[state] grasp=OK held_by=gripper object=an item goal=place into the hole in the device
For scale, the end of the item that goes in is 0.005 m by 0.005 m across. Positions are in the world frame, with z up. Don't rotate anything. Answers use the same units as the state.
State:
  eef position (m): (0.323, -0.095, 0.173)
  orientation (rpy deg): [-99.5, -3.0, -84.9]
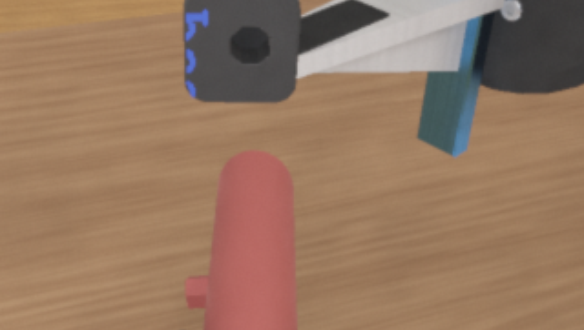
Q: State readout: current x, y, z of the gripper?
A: (0.323, -0.095, 0.173)
